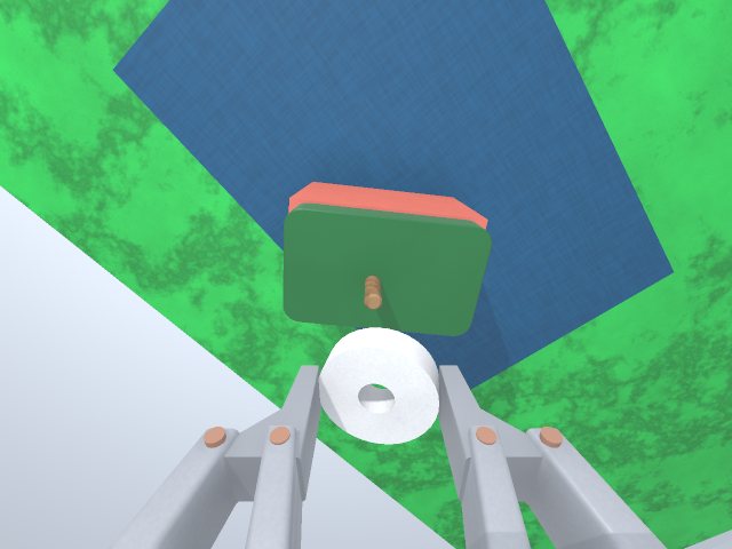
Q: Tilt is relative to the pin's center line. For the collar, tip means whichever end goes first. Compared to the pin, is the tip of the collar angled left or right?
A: Right.
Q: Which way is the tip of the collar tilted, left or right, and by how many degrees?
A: Right, 11 degrees
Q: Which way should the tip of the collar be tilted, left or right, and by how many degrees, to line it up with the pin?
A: Left, 11 degrees
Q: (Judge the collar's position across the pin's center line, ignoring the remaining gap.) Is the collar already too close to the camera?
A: No
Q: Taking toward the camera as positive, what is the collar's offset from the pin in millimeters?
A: -5.7 mm
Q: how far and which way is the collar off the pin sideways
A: 2.0 mm right
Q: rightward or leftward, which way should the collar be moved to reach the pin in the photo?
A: leftward
